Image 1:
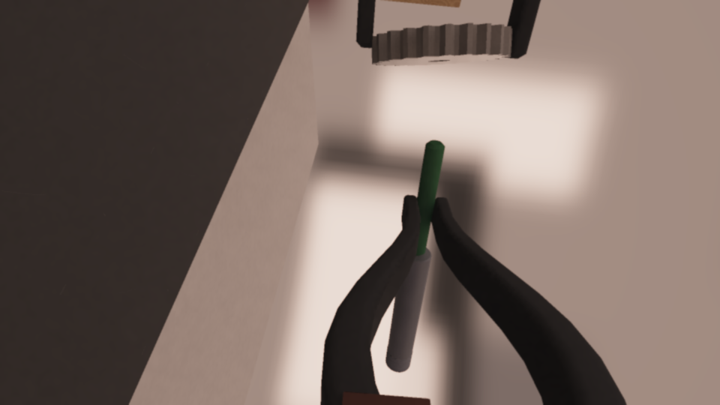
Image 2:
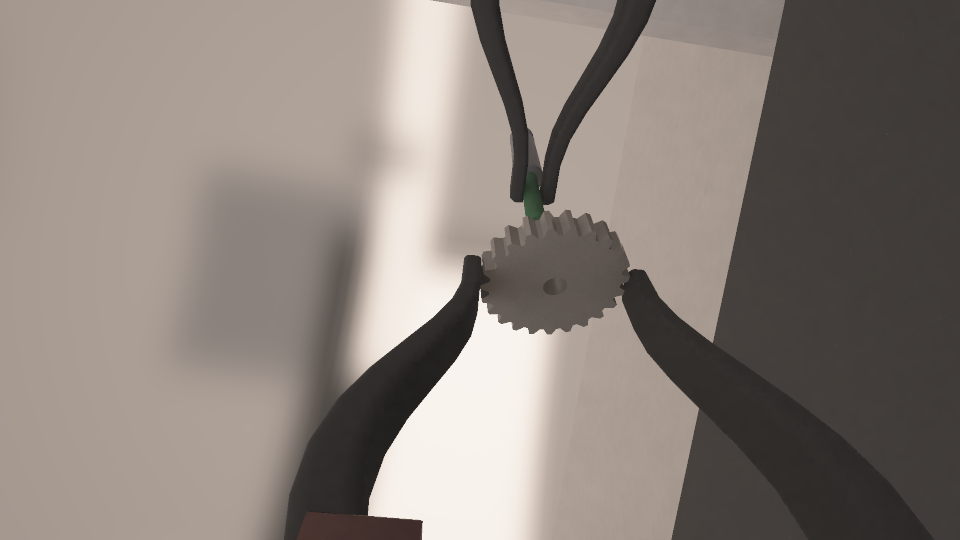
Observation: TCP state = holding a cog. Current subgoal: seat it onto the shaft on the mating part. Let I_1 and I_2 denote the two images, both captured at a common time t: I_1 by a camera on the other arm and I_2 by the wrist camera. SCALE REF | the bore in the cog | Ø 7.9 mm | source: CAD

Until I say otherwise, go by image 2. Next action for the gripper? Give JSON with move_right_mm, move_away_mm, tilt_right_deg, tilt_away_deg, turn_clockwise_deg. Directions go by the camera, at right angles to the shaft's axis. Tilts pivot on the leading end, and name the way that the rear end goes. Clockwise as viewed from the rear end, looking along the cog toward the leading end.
{"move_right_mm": -1.9, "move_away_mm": -4.6, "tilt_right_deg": -1, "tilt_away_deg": -17, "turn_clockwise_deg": 0}
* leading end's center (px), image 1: [438, 60]
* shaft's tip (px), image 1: [435, 142]
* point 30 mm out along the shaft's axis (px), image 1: [449, 62]
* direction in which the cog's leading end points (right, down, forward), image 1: [0.04, 0.96, 0.27]
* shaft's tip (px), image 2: [536, 222]
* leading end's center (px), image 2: [550, 267]
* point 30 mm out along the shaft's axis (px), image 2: [542, 257]
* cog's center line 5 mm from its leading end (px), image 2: [553, 278]
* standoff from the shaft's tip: 29.6 mm
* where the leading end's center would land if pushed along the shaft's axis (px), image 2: [543, 232]
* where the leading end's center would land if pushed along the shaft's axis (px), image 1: [426, 138]
